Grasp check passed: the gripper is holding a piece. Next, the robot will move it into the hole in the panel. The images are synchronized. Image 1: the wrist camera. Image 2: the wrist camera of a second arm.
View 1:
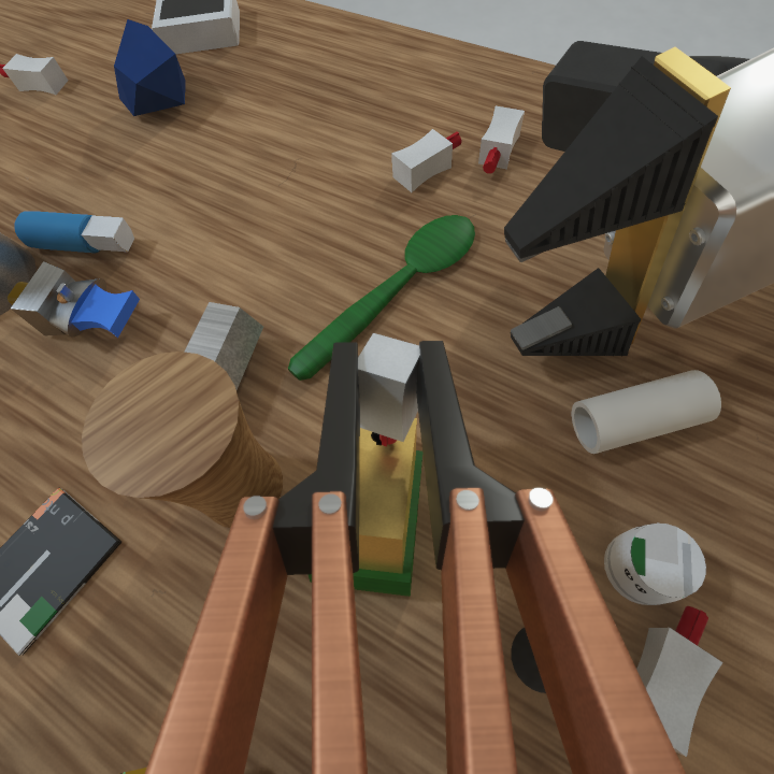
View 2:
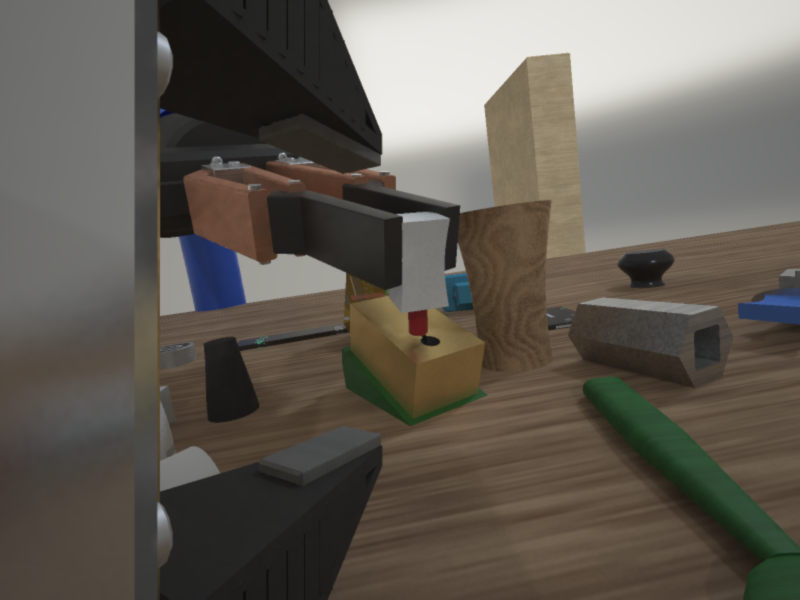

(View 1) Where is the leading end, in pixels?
(389, 436)
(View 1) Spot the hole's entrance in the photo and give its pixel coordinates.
(380, 435)
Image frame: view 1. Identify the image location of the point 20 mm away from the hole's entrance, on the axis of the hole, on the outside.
(378, 395)
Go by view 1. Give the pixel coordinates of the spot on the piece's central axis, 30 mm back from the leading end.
(388, 378)
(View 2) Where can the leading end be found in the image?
(418, 332)
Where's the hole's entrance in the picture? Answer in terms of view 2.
(430, 341)
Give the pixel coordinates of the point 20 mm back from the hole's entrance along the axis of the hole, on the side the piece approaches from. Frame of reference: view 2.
(434, 287)
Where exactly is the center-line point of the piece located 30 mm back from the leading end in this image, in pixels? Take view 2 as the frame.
(416, 246)
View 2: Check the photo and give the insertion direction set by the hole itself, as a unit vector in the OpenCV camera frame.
[-0.04, 0.91, 0.42]
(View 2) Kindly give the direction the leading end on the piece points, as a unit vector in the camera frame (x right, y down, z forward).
[0.03, 0.93, 0.36]
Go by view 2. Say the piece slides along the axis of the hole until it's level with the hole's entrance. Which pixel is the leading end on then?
(417, 339)
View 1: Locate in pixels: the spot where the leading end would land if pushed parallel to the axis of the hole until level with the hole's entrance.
(389, 442)
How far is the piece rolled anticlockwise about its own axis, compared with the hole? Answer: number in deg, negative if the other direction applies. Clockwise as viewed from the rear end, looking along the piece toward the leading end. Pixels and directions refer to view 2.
-15
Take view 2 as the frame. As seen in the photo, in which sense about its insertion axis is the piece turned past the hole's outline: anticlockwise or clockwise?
clockwise
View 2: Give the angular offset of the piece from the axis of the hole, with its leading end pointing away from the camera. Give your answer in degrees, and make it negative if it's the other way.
-4
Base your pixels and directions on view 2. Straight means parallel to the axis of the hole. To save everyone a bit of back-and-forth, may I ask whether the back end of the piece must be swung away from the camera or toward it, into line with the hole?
Toward
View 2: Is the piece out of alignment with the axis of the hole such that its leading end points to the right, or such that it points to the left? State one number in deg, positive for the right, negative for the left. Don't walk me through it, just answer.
+5
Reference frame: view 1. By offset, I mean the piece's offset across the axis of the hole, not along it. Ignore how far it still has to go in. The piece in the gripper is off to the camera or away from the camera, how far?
To the camera, 3.3 mm.
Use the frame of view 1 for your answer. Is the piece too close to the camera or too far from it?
Too close
